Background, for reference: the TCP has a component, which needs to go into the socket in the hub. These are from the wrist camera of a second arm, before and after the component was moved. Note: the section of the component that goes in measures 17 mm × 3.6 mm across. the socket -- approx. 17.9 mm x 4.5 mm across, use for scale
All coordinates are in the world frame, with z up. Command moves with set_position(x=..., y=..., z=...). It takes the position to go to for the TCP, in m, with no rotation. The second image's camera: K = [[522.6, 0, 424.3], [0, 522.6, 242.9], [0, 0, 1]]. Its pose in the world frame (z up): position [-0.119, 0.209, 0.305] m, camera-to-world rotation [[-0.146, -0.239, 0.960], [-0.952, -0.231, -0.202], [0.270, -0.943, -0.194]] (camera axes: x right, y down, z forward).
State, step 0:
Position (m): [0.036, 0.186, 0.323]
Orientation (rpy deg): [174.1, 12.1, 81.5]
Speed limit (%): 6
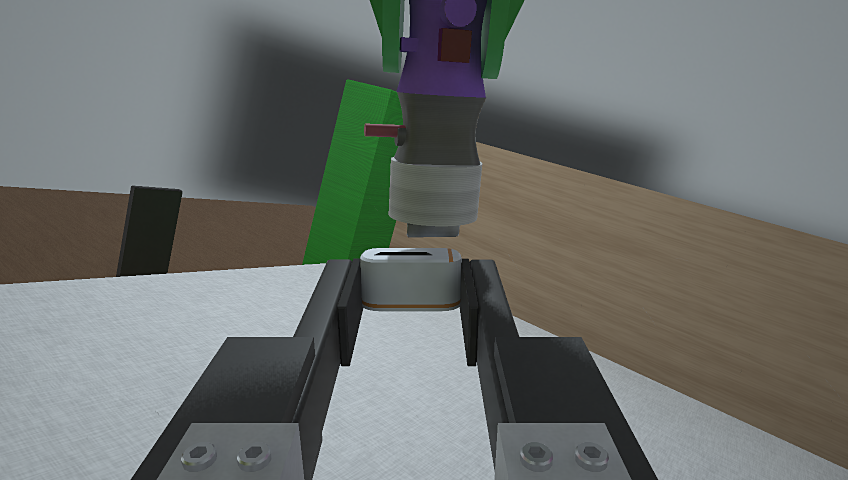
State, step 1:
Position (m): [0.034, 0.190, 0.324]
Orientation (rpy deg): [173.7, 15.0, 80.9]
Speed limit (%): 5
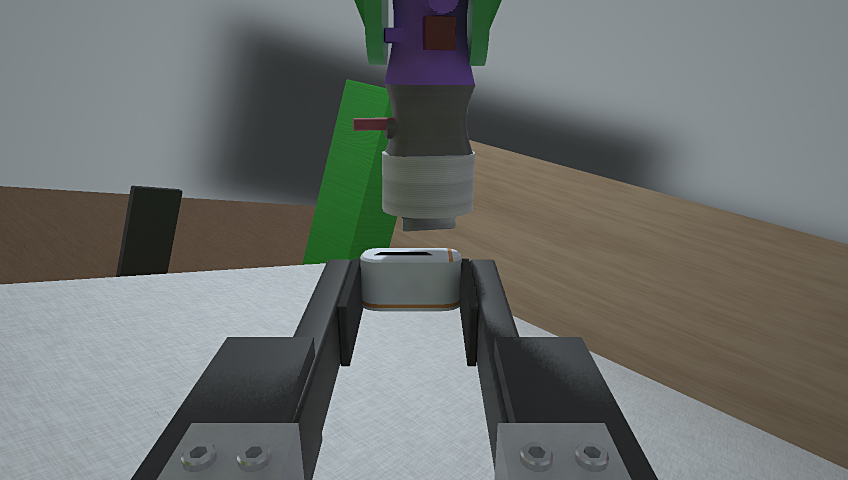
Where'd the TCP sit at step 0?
[0.036, 0.186, 0.323]
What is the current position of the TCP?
[0.034, 0.190, 0.324]
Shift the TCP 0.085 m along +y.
set_position(x=0.034, y=0.275, z=0.324)
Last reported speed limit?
5%
